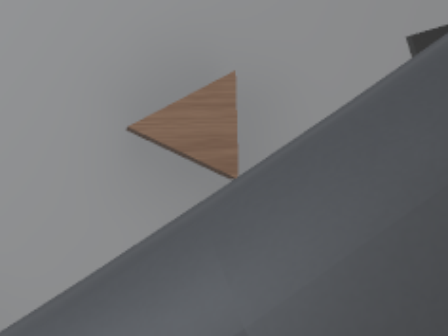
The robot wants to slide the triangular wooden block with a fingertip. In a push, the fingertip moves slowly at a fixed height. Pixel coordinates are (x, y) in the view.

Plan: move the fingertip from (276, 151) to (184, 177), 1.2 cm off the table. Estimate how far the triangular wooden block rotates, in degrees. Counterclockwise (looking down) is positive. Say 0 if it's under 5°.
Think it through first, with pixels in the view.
In the view, it goes mostly left.
The center of mass is at (197, 127).
The push's line passes below the center of mass.
Pushing left, below the center of mass, turns it clockwise.
Answer: -55
